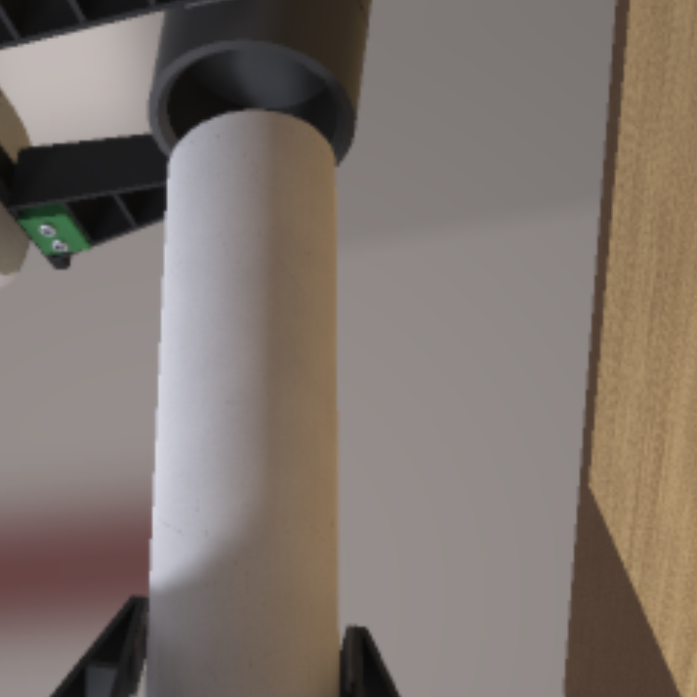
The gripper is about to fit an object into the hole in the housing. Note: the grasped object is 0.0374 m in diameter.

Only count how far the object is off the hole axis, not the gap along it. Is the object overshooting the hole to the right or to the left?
right

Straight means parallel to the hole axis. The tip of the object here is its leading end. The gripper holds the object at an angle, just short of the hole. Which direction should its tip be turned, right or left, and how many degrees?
Right, 6 degrees

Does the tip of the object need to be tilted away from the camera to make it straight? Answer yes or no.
no
